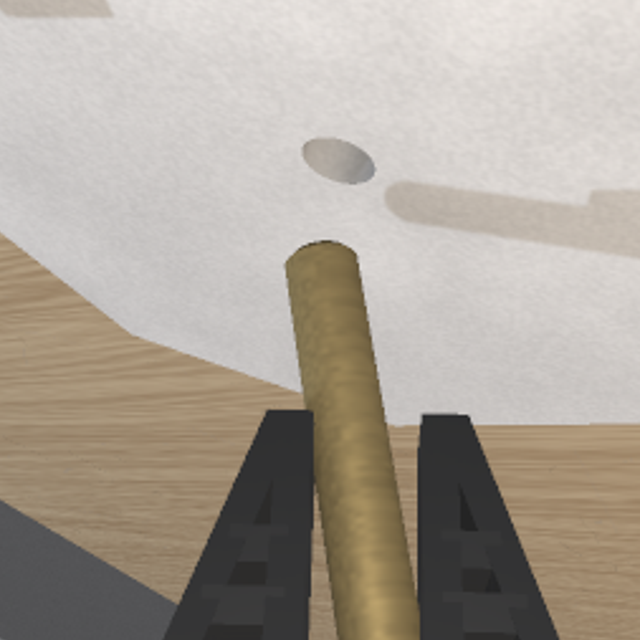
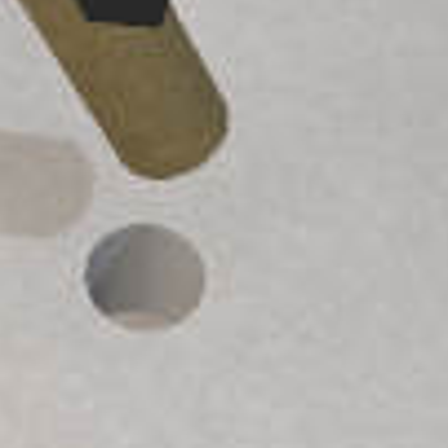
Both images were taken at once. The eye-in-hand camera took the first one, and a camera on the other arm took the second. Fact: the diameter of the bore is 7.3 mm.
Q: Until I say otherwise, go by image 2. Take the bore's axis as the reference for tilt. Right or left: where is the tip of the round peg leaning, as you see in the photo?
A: right
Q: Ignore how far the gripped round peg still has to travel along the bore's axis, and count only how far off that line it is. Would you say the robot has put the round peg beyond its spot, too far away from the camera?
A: Yes
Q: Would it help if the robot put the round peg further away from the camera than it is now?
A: No
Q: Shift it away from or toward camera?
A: Toward
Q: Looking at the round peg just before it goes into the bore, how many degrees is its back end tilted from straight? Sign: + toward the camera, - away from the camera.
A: -5°
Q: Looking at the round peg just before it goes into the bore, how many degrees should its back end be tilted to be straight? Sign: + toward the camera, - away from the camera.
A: +5°
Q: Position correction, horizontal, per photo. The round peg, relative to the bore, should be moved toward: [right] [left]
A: Left
